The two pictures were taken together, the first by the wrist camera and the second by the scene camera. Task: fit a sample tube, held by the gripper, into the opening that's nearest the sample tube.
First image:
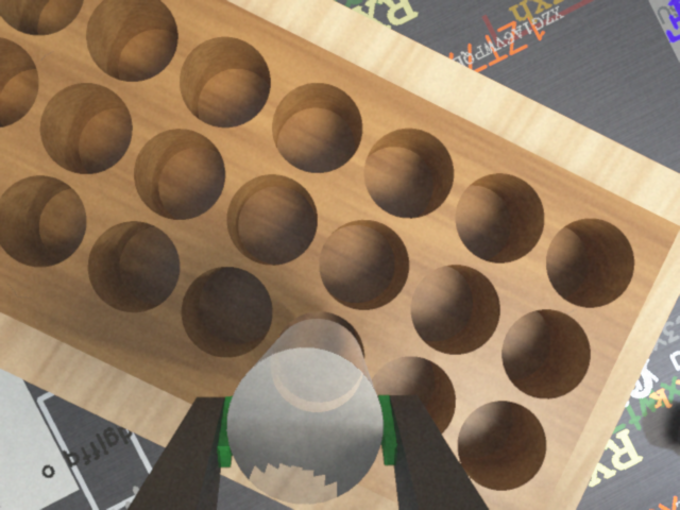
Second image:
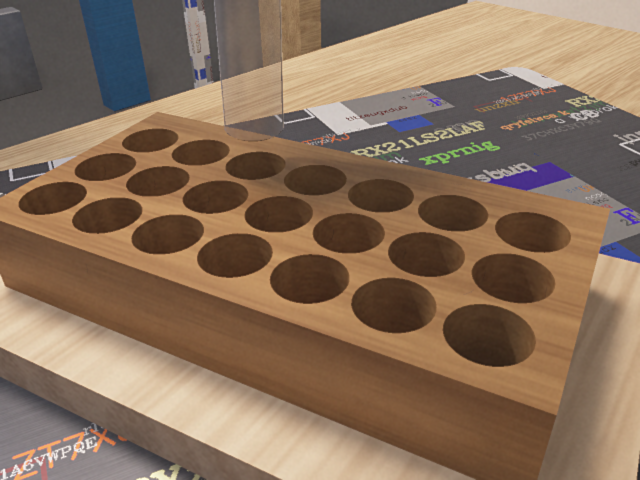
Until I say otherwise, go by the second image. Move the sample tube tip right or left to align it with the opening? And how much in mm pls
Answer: left, 0.9 mm
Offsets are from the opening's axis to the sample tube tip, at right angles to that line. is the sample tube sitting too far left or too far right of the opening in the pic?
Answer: too far right
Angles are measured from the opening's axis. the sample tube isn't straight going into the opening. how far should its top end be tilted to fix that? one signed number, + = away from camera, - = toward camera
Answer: +2°
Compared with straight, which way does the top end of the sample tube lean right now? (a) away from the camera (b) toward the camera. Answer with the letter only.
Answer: b
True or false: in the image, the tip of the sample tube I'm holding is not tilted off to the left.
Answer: False
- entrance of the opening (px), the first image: [319, 357]
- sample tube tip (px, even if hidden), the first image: [317, 364]
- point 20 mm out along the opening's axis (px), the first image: [320, 366]
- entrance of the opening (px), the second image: [255, 165]
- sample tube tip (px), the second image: [254, 129]
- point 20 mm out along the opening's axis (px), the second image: [251, 124]
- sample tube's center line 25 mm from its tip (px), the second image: [251, 74]
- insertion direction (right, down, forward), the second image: [0.02, 0.82, 0.57]
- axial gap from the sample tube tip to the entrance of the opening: 17.7 mm
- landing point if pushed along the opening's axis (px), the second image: [257, 165]
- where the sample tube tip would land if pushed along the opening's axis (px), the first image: [316, 356]
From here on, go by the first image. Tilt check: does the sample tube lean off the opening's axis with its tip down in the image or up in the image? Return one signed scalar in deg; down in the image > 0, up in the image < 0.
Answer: 1
